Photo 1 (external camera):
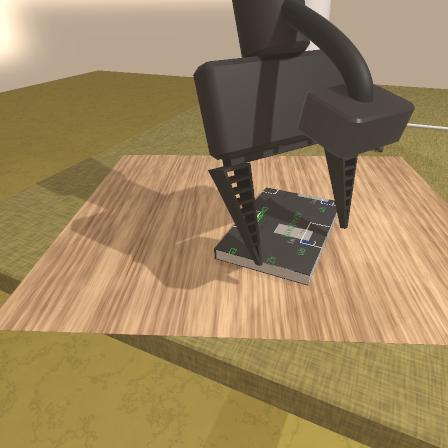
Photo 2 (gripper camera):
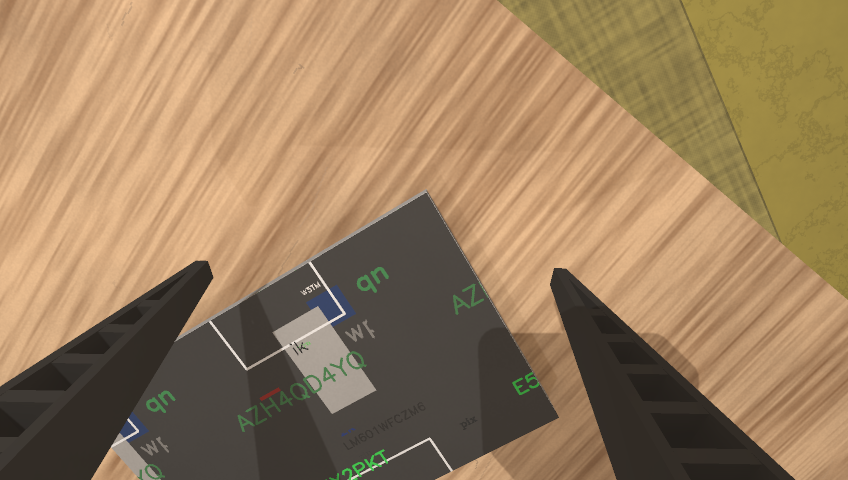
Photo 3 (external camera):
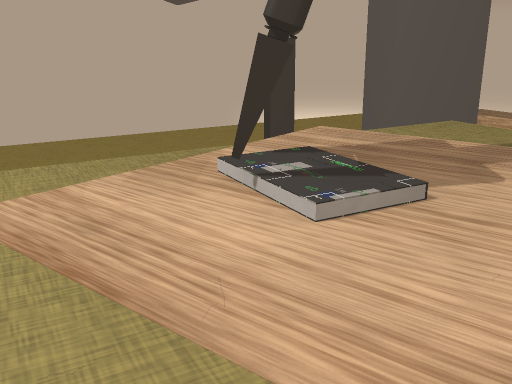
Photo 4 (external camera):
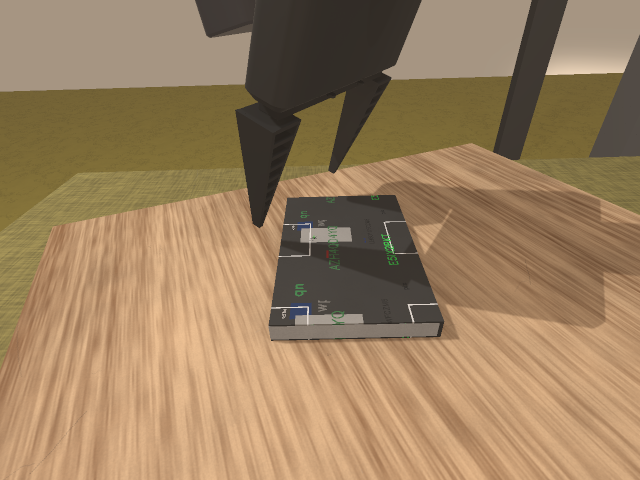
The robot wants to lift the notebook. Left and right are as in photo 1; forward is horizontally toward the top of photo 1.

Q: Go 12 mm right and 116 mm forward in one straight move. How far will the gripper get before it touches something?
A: All the way
